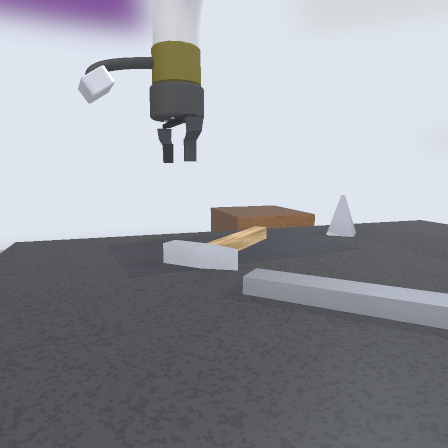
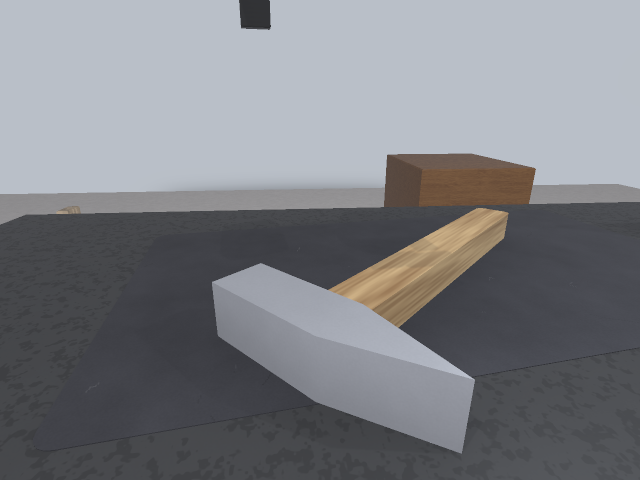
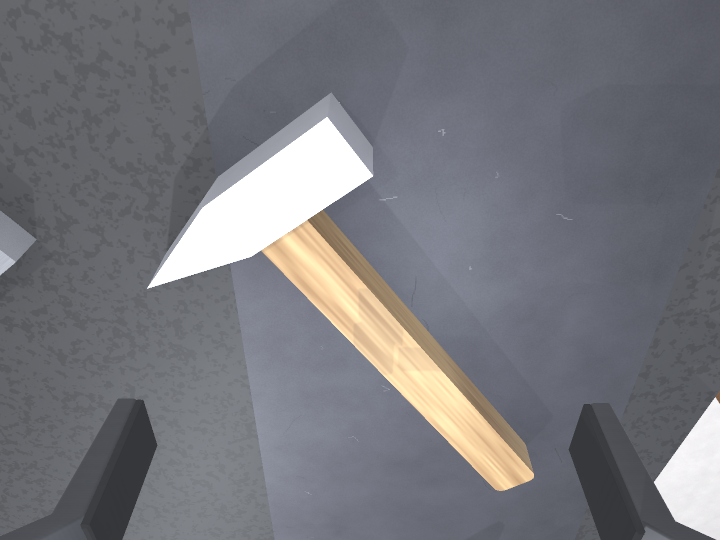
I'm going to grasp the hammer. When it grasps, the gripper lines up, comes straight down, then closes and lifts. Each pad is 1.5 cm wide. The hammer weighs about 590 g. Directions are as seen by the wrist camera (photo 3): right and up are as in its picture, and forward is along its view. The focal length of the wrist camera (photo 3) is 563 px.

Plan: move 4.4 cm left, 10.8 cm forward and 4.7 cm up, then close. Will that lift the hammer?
Yes

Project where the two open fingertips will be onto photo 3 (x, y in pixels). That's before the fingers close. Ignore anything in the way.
(139, 235) and (365, 237)

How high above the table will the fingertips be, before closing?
2.4 cm
